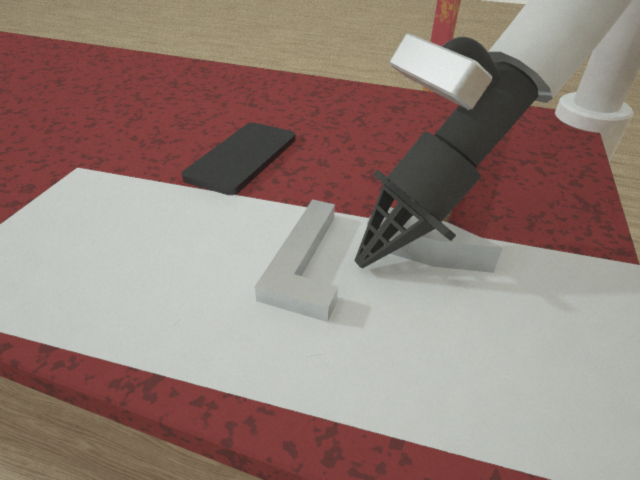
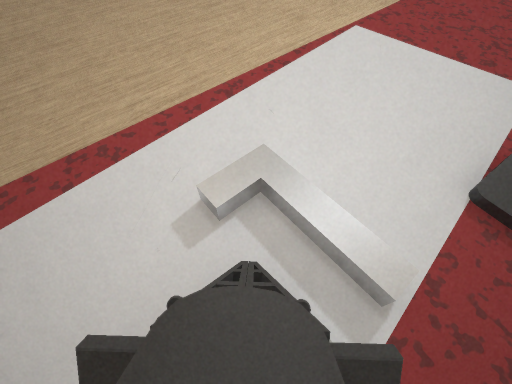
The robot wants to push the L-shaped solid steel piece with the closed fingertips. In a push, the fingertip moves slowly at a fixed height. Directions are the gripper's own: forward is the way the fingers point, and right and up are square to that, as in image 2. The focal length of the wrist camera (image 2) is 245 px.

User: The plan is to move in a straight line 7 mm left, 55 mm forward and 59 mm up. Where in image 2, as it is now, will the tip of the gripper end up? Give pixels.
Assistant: (243, 157)

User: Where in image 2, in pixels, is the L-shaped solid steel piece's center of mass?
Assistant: (293, 207)

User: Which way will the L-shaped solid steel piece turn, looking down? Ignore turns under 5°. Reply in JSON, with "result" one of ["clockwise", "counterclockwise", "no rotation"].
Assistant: {"result": "clockwise"}

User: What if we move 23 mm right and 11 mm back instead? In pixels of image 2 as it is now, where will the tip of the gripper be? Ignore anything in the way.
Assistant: (292, 275)
